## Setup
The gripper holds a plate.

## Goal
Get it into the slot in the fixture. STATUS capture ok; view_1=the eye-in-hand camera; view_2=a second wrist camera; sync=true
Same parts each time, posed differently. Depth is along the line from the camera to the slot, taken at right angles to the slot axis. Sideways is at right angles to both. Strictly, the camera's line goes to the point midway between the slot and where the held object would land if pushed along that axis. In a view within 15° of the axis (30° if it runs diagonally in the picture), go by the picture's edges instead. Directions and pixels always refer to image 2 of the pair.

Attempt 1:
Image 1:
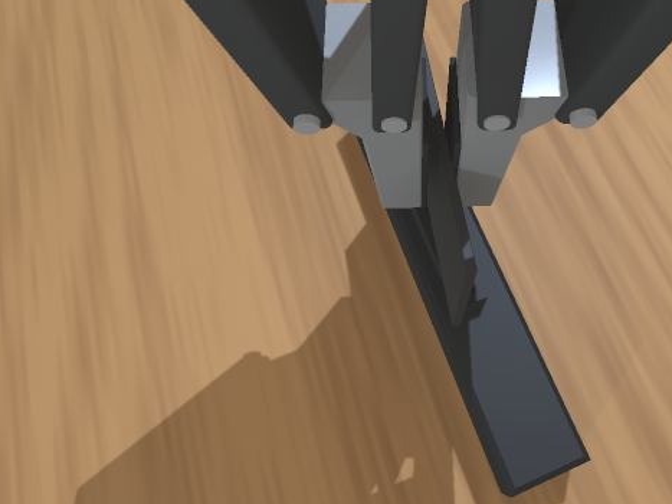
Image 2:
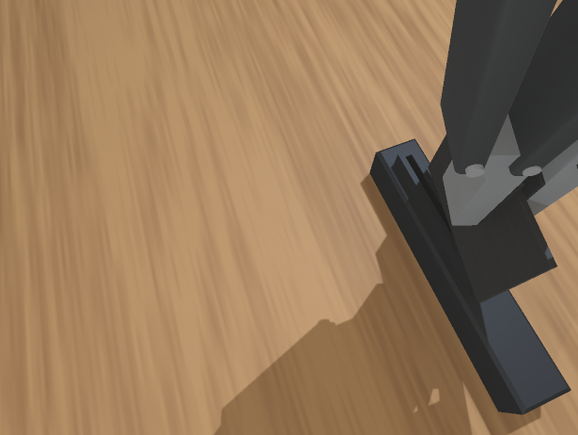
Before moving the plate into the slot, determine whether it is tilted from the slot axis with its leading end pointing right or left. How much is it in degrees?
0°
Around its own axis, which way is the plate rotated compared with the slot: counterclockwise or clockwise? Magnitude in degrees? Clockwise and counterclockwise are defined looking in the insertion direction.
11° clockwise
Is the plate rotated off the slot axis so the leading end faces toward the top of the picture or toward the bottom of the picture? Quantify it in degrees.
0°

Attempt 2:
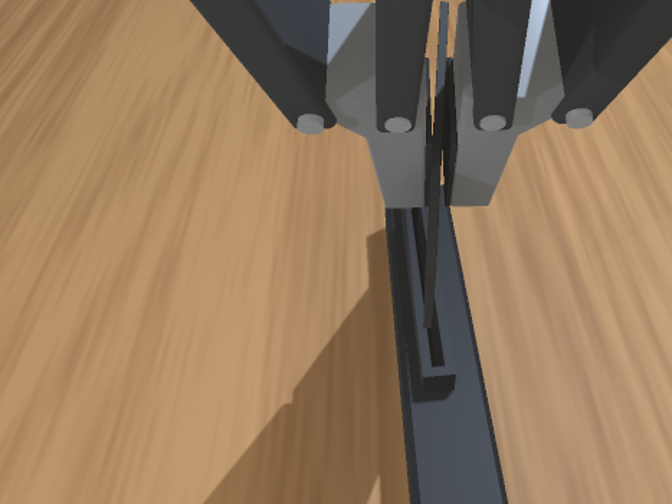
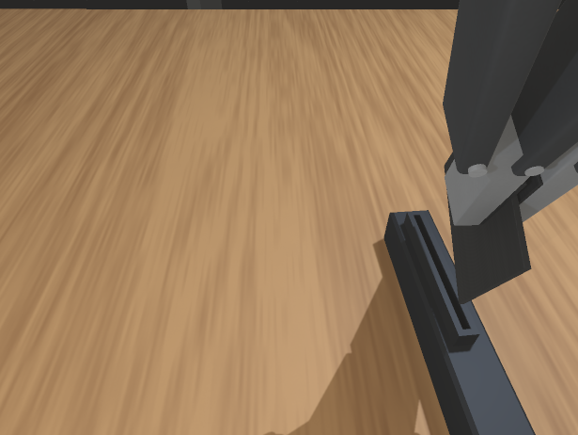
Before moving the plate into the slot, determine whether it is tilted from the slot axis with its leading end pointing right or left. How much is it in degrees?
10° left
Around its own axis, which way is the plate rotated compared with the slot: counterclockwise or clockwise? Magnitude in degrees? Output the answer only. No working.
9° clockwise
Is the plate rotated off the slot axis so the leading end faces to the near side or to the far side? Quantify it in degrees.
19° to the far side

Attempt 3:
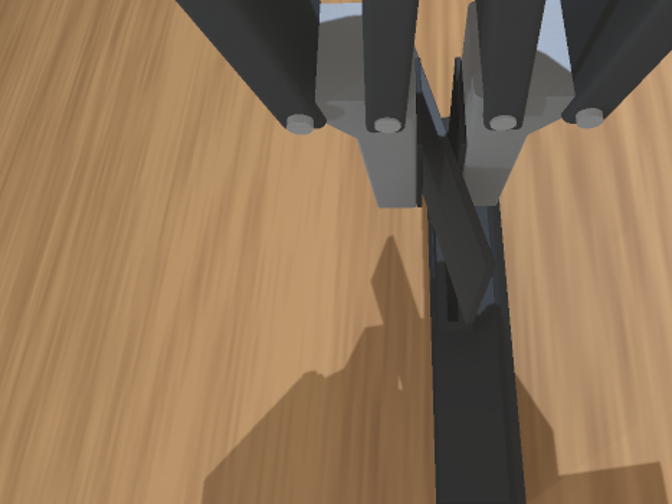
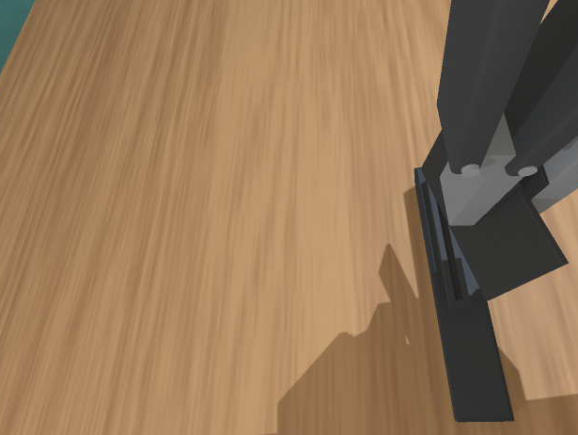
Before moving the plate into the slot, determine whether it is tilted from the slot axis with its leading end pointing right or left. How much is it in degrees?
15° left
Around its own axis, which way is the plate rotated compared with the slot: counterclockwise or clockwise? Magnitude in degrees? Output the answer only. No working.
16° counterclockwise
